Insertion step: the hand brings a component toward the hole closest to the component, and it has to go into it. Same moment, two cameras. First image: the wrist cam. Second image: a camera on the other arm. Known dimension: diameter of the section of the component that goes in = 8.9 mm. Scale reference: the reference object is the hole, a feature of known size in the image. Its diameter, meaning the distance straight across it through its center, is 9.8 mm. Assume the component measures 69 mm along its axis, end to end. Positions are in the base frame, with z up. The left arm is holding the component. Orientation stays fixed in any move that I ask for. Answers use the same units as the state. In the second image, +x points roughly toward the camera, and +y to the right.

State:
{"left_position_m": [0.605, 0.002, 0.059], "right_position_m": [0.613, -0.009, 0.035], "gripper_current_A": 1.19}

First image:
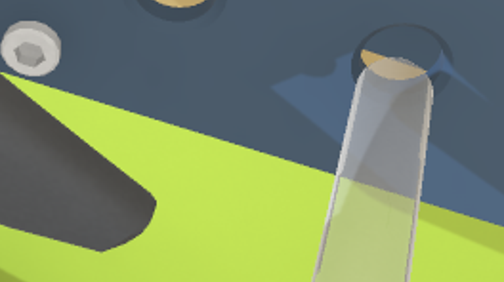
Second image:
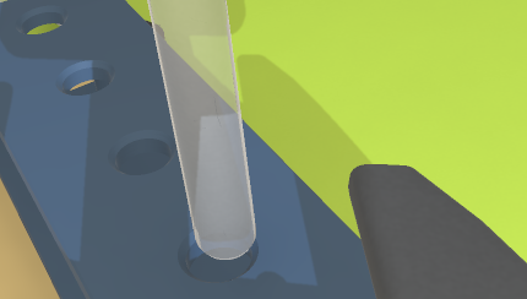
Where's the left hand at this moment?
[0.605, 0.002, 0.059]
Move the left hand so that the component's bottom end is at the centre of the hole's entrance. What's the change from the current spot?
[0.000, -0.002, -0.002]
